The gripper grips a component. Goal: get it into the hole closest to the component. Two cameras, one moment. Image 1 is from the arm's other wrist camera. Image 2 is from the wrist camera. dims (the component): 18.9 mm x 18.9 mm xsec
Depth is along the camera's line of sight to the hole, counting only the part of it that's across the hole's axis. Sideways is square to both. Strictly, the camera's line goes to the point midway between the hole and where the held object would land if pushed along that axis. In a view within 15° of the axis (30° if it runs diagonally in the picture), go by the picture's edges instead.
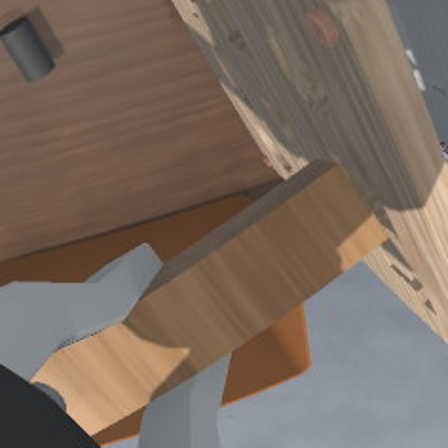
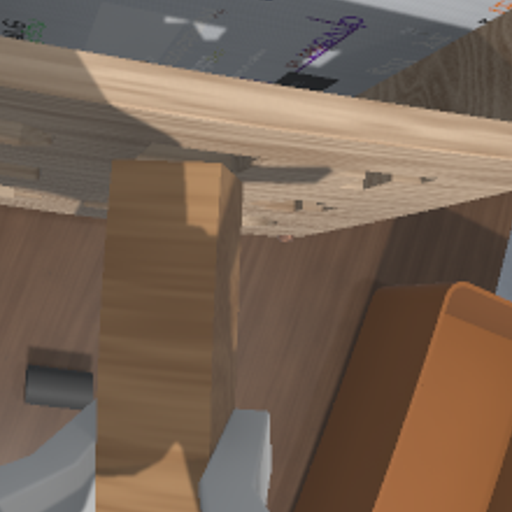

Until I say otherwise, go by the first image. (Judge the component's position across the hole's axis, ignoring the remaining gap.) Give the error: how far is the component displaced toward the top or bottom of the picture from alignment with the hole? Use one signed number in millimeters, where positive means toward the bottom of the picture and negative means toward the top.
-1.8 mm
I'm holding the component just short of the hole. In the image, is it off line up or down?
up
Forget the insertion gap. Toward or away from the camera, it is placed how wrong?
Too much toward the camera
